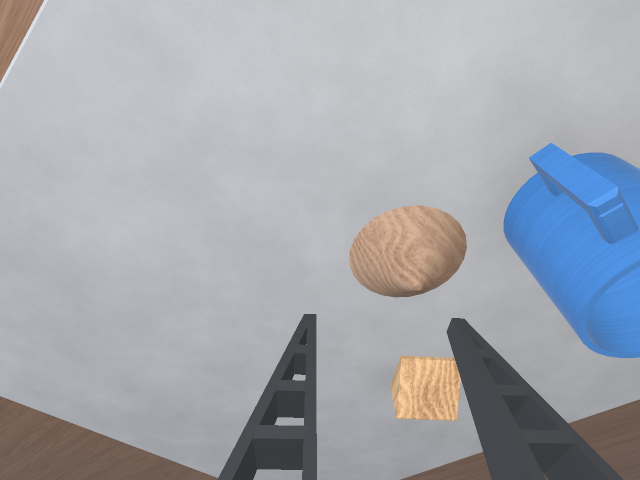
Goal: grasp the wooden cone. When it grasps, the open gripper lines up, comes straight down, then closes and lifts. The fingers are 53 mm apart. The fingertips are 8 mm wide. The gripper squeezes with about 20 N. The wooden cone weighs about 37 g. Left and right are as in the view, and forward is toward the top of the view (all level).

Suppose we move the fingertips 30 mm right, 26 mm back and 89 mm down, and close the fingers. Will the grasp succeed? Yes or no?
No

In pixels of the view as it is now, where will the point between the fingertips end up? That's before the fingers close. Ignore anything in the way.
(403, 242)

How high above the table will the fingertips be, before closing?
12 mm
